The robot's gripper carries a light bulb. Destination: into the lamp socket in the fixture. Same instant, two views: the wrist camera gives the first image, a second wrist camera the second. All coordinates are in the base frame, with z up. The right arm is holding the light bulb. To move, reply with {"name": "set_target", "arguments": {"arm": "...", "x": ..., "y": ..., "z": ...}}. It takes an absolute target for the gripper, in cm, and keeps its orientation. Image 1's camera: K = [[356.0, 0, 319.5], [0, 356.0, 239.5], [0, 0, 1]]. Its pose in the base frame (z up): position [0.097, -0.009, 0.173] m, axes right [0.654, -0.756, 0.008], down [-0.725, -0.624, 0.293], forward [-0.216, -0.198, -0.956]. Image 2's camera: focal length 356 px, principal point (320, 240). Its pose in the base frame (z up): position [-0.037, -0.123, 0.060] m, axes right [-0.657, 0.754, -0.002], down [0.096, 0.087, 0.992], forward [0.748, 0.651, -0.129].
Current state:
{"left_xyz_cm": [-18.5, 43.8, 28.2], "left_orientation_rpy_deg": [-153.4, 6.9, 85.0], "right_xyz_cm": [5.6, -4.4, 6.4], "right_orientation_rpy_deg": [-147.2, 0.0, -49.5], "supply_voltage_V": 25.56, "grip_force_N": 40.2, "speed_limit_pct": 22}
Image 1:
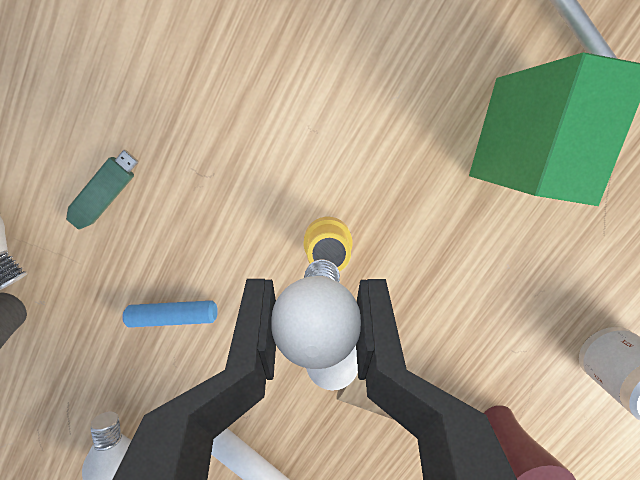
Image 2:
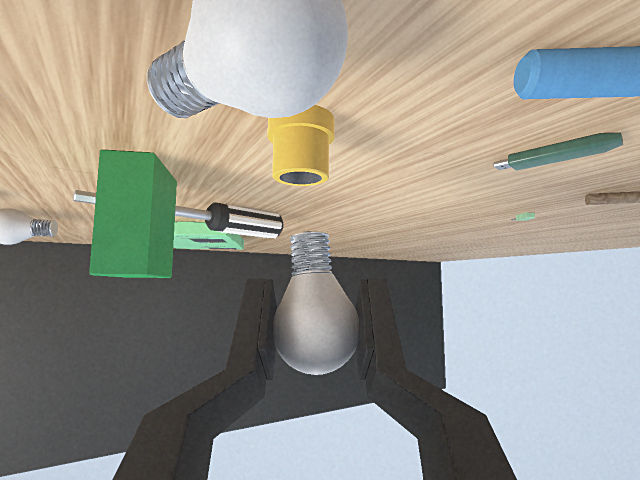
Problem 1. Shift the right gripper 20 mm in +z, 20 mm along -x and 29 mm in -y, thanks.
{"name": "set_target", "arguments": {"arm": "right", "x": 3.6, "y": -7.3, "z": 8.4}}
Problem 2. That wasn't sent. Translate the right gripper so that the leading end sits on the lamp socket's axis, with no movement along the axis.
{"name": "set_target", "arguments": {"arm": "right", "x": 5.9, "y": -4.6, "z": 6.4}}
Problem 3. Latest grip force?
40.2 N
